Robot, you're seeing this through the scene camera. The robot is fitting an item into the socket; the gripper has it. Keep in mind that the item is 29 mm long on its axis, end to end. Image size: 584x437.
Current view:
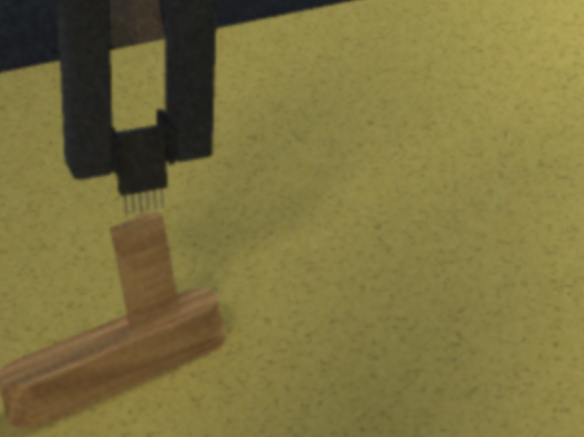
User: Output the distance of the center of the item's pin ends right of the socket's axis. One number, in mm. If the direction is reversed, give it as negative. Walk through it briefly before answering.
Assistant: Tip at [144, 210], socket at [136, 221]
Gap along the axis ≈ 2.0 mm
Pushed straight in, it lands at [145, 215]
Its miss has a component of 10.0 px right
Scale that way ≈ 3.01 px/mm
Offset = 10.0 / 3.01 = 3.3 mm
=> 3.3

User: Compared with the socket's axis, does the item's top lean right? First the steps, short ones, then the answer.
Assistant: Tip at [144, 210]
20 mm back along its center line: [140, 155]
If it were straight, that would be at [134, 155]
The difference has a component of 6.0 px right
At about 3.07 px/mm, that's 6.0 / 3.07 = 2.0 mm
Its top leans asin(2.0 / 20) = 6° that way, so its tip points left
=> yes

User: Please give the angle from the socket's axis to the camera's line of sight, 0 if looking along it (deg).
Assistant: 65
